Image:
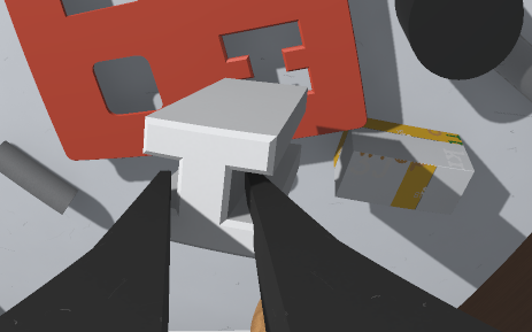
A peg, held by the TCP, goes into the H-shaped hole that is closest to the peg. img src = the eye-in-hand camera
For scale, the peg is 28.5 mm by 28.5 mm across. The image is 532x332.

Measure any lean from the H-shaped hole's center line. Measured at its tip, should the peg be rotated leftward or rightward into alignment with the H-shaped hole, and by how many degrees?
Leftward, 9°
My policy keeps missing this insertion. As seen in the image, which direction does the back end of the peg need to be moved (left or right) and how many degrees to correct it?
Right, 9 degrees
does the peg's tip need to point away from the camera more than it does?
no
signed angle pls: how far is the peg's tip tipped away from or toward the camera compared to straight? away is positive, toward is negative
+18°
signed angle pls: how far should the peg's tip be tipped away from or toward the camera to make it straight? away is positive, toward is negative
-18°
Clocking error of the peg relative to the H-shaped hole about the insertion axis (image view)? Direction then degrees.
CW 15 deg
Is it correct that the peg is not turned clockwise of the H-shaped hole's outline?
No
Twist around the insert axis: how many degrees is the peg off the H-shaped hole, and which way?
15°, clockwise
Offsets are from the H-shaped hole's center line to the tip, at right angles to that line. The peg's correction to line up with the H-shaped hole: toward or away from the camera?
Toward
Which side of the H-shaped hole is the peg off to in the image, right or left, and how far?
Right, 2 mm
